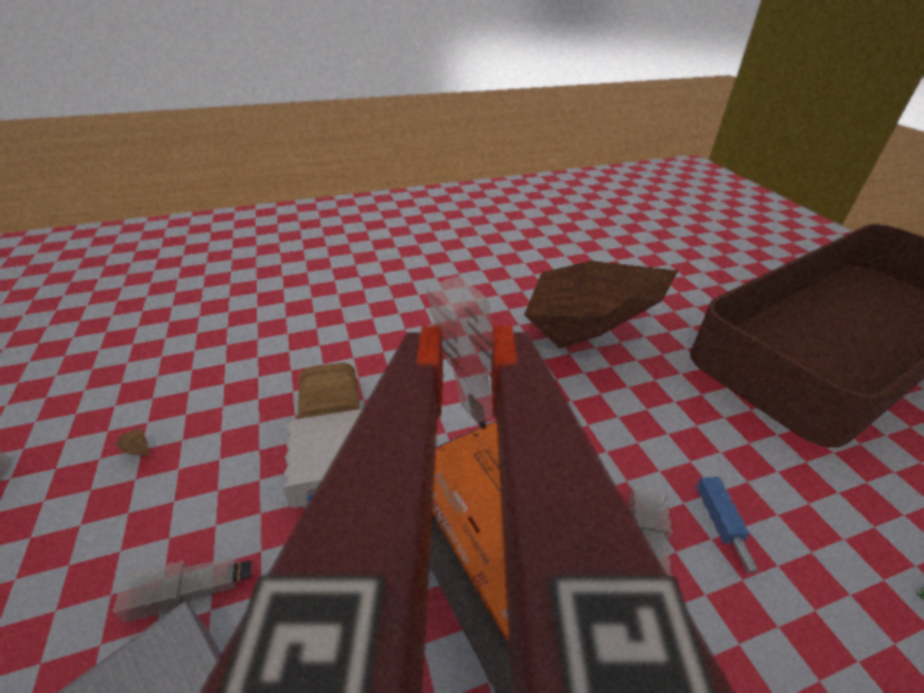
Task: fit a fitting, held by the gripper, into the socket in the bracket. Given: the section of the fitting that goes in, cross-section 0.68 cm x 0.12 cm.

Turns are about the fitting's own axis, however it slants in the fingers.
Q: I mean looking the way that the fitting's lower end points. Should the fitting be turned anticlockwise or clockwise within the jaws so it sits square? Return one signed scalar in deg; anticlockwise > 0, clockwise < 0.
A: -29
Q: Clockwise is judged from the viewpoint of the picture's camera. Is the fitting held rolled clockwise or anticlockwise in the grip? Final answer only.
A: anticlockwise
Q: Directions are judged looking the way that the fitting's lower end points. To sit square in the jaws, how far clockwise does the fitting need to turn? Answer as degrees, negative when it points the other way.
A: 29
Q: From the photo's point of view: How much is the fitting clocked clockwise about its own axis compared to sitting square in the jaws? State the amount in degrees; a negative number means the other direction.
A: -29
